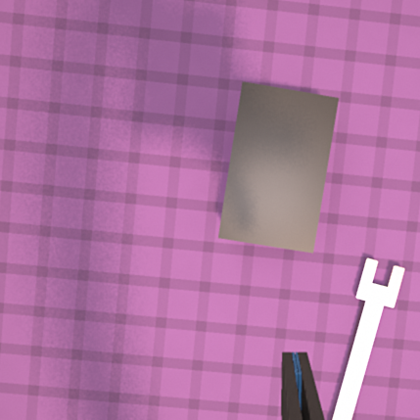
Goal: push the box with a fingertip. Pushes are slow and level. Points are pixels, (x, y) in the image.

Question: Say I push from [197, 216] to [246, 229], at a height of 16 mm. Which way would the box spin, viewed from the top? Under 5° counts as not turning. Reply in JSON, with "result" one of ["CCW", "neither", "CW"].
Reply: {"result": "CCW"}
